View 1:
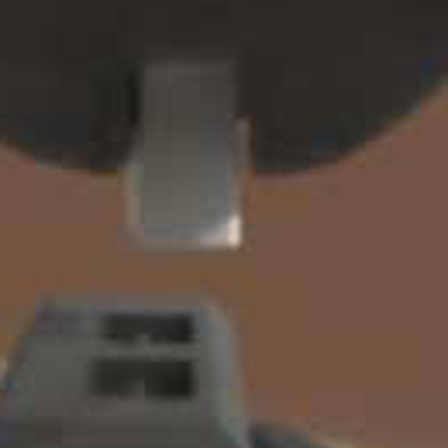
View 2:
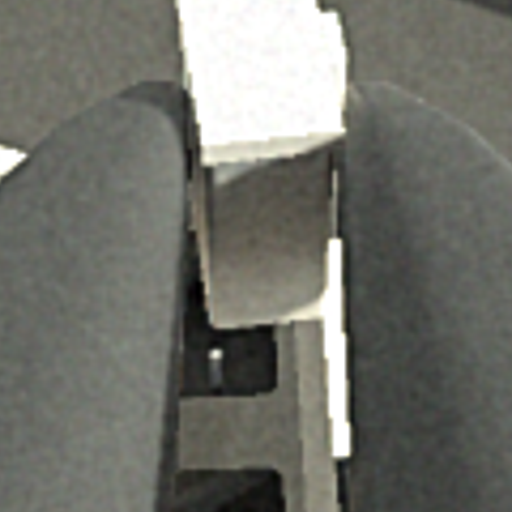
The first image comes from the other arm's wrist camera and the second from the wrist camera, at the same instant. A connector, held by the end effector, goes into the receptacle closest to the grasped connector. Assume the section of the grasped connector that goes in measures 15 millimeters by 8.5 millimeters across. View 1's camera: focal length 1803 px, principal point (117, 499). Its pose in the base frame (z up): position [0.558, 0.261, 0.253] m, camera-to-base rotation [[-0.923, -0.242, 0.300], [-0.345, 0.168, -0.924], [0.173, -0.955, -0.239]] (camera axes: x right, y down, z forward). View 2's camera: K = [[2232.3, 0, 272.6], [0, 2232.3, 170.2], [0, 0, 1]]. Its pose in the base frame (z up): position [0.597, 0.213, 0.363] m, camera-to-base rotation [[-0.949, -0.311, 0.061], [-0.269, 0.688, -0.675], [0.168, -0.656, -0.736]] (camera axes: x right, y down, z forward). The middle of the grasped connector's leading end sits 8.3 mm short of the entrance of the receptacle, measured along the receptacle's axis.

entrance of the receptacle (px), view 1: (143, 327)
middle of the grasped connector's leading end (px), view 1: (180, 236)
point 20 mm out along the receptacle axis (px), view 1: (145, 102)
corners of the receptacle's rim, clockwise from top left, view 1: (96, 312), (193, 313), (194, 344), (88, 343)
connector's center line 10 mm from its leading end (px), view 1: (182, 122)
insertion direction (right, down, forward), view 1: [-0.01, 0.96, 0.27]
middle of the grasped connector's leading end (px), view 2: (255, 243)
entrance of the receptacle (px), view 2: (214, 311)
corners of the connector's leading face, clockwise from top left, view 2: (186, 171), (297, 159), (329, 319), (211, 332)
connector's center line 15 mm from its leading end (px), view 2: (255, 109)
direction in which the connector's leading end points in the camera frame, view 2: [0.00, 0.63, 0.77]
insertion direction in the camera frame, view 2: [0.00, 0.63, 0.77]
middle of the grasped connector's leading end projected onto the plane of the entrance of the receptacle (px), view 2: (256, 309)
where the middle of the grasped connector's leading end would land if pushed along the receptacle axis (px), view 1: (178, 328)

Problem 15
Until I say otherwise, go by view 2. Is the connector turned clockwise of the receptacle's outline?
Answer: No.

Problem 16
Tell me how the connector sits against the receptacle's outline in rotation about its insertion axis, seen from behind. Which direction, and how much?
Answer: Counterclockwise, 6 degrees

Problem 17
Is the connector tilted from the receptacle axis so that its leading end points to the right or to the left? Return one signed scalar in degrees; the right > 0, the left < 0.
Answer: 0

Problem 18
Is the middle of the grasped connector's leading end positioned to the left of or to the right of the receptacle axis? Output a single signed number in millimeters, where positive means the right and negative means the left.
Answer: 3.2

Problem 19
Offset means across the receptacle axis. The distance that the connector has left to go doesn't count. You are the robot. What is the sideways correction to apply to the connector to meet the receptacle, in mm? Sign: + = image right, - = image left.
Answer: -3.2 mm

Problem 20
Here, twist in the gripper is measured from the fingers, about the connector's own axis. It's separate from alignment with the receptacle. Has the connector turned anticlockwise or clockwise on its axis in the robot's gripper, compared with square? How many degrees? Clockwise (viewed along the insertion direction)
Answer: 8 deg anticlockwise

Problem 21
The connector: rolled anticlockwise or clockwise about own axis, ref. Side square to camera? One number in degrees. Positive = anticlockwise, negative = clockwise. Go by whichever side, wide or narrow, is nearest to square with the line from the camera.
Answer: 8

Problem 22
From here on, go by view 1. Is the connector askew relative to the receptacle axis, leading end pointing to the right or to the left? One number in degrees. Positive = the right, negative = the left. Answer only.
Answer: 0

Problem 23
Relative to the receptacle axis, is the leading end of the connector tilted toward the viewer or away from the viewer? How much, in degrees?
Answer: 0 deg
